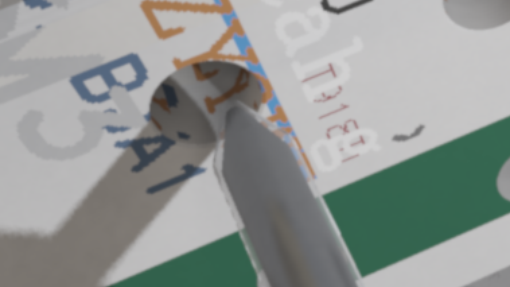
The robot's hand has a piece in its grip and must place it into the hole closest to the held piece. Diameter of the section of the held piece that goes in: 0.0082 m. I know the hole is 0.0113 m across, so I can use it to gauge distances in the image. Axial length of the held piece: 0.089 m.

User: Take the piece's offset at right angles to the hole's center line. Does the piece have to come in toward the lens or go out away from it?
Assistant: out
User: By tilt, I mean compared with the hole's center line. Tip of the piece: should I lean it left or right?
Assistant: Right.
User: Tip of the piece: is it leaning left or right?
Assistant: Left.
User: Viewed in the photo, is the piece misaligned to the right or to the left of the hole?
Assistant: Right
